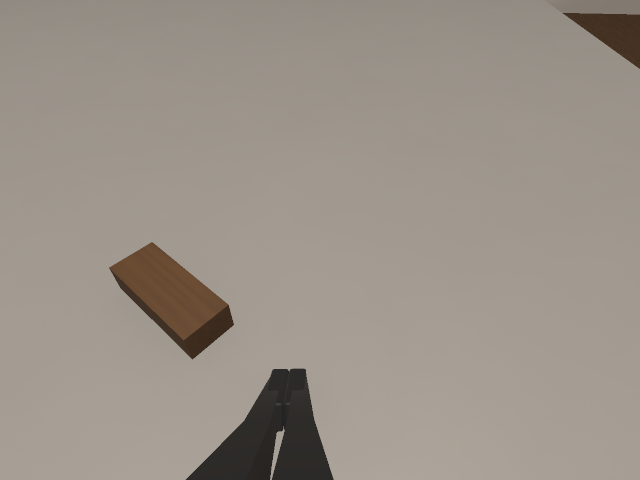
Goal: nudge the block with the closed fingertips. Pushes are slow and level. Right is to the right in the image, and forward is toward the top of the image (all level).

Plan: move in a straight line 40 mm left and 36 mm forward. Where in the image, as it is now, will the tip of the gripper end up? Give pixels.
(204, 302)

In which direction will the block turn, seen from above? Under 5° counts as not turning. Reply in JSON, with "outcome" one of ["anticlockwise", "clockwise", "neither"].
{"outcome": "anticlockwise"}

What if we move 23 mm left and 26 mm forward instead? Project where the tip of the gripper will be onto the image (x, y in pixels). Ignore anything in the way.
(238, 322)

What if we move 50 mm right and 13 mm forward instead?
(415, 349)
